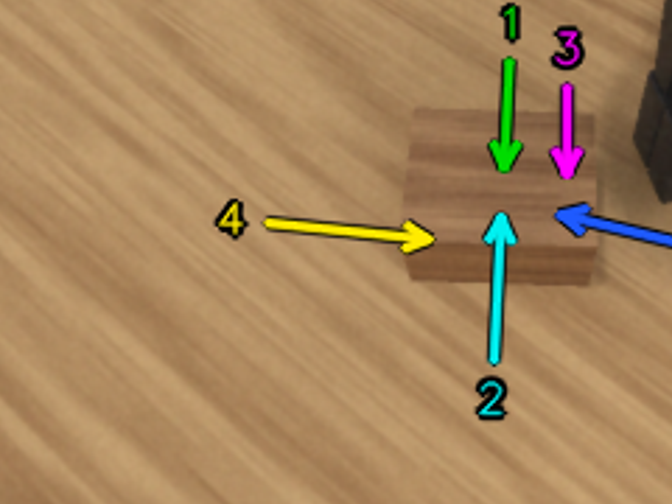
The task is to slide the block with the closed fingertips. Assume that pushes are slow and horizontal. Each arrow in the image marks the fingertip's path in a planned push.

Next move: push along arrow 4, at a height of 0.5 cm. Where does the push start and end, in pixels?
From (268, 223) to (428, 239)

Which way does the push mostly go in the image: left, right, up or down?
right

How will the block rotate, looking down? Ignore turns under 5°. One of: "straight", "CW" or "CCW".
CCW
